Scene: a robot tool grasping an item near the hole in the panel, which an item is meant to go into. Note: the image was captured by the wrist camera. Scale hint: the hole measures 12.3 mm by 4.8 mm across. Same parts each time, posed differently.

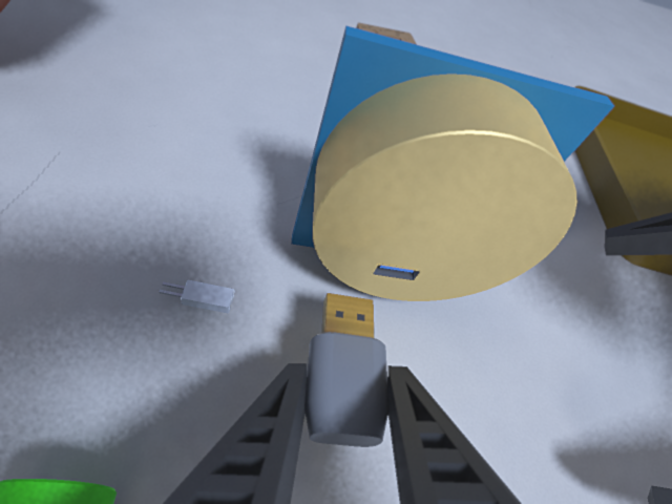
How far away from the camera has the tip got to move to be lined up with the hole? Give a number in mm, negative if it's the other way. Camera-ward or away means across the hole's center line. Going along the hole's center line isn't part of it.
5.0

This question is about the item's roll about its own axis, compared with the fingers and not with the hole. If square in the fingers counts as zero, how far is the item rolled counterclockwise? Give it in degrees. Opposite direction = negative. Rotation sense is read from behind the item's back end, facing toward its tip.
-14

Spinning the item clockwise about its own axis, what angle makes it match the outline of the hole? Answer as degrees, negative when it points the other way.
1

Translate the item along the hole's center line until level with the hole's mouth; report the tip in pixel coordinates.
(347, 264)

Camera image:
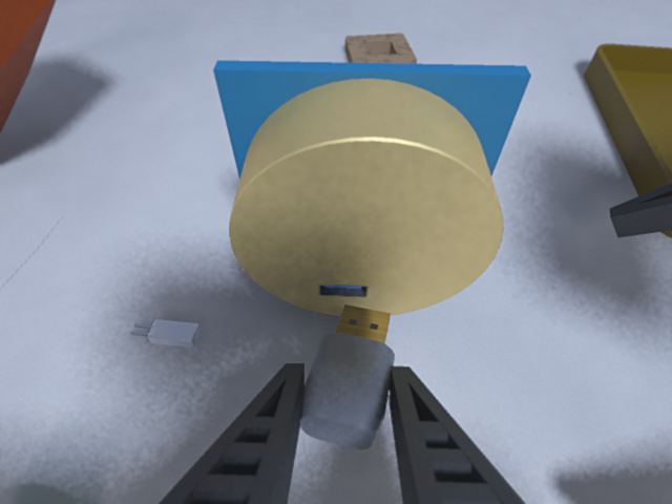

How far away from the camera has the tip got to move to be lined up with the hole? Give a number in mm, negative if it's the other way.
-2.3

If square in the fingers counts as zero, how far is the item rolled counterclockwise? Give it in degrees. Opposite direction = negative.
-1

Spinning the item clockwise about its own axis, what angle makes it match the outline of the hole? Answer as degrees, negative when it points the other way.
1

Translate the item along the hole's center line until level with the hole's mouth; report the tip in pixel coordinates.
(366, 295)

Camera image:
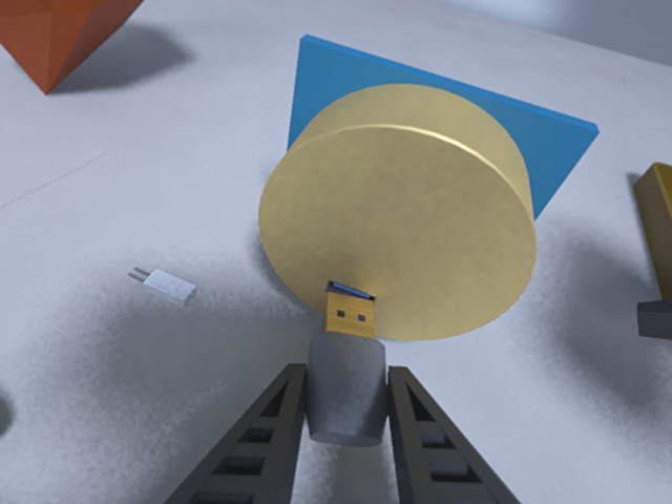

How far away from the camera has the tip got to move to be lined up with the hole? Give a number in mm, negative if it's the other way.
0.0

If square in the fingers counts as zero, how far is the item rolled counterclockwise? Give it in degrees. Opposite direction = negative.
-20

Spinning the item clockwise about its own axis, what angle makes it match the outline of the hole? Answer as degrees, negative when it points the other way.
-9

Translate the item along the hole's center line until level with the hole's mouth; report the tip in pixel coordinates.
(350, 294)

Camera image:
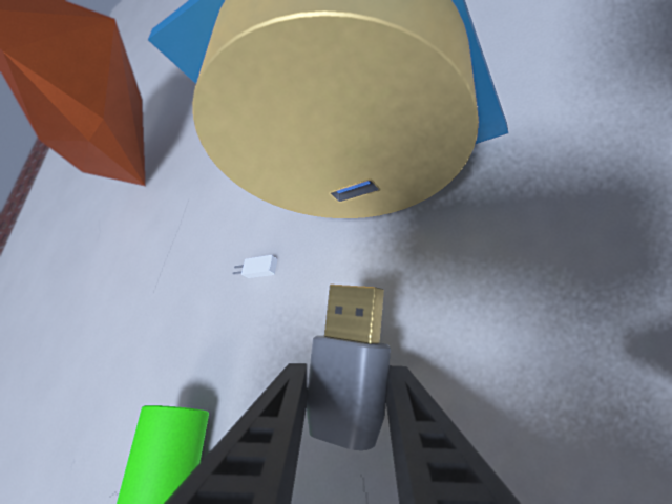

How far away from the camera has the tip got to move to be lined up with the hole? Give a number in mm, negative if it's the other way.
2.2

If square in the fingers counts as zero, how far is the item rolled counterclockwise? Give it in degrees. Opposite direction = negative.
30

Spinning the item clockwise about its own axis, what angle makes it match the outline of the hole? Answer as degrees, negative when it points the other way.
-2

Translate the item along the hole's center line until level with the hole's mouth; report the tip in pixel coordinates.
(360, 186)

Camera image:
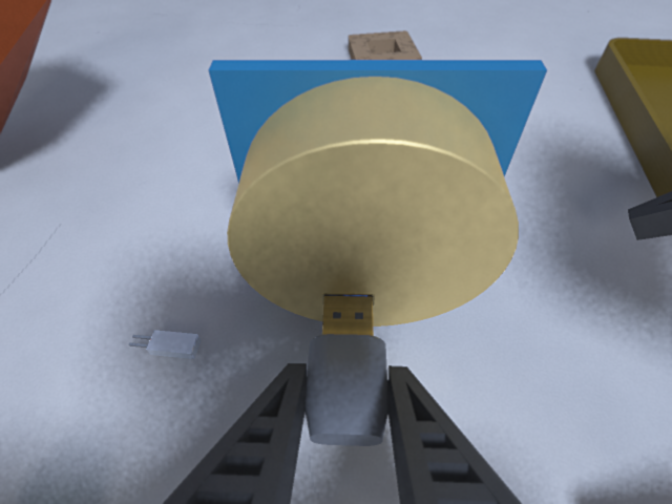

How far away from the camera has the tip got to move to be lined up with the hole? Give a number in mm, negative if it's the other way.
0.0

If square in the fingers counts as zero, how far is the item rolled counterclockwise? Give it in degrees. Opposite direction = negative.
0

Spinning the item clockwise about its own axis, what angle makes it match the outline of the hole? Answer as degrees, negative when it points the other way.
0

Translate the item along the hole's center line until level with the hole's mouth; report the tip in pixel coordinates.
(348, 299)
